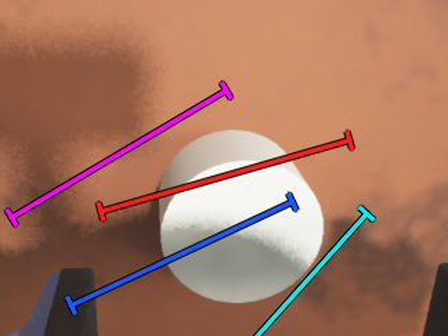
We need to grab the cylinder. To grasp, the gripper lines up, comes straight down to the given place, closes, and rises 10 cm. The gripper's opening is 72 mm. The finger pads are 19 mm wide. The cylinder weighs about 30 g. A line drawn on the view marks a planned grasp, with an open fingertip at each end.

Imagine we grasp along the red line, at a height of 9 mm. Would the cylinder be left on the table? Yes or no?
No
